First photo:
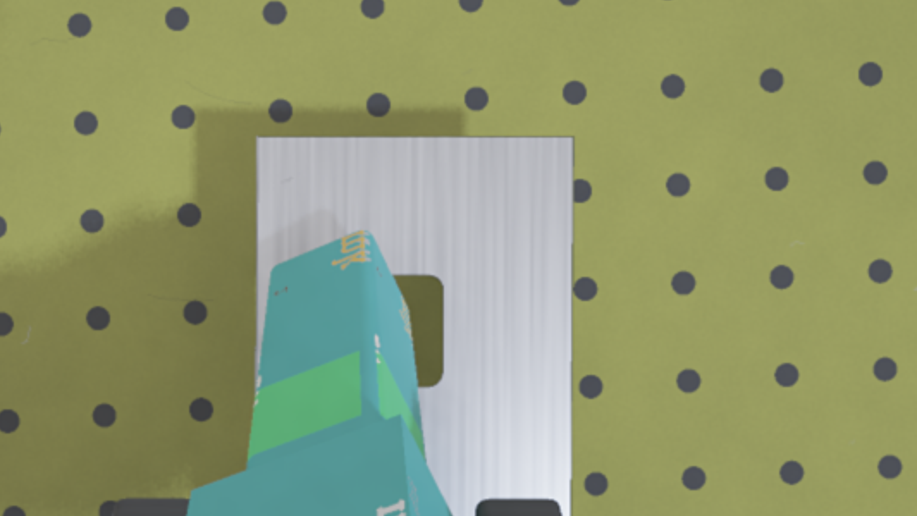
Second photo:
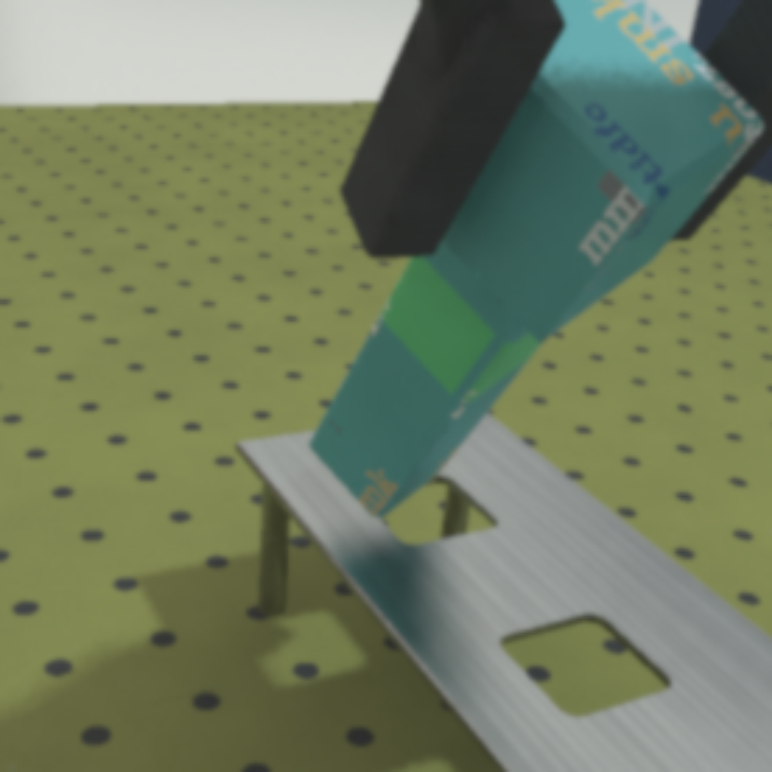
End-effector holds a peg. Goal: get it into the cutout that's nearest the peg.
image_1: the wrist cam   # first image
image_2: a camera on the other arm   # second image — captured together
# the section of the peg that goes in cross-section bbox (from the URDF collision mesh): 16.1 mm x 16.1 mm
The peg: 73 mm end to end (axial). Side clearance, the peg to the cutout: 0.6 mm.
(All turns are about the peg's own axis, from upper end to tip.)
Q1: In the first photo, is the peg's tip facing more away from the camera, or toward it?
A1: away
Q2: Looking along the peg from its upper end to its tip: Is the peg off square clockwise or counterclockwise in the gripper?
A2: counterclockwise
